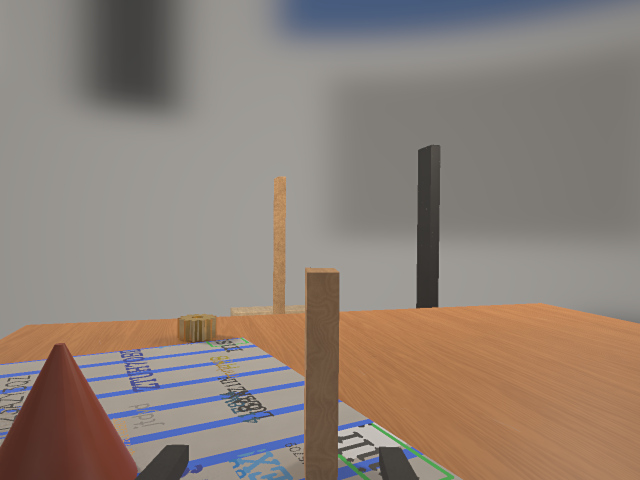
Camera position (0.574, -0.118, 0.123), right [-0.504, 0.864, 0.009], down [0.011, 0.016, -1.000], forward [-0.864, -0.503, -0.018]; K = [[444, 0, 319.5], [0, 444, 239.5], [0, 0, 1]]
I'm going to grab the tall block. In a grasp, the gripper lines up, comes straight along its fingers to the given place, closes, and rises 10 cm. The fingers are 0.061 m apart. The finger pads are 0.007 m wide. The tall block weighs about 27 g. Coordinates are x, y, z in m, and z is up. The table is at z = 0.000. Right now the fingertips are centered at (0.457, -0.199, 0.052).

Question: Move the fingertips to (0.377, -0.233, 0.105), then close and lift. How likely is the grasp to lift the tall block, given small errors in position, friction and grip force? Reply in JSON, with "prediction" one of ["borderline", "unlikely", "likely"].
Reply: {"prediction": "borderline"}

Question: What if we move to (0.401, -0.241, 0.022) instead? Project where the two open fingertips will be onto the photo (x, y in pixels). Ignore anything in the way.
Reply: (215, 442) and (342, 443)

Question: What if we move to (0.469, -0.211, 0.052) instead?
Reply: (132, 459) and (328, 461)

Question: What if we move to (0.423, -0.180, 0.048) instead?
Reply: (298, 435) and (464, 437)

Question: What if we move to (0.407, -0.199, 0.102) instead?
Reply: (280, 283) and (427, 284)

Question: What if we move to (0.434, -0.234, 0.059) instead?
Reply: (170, 389) and (321, 390)

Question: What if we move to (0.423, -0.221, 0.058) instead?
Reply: (214, 388) and (362, 389)

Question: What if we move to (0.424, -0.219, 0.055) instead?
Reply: (215, 398) and (365, 399)
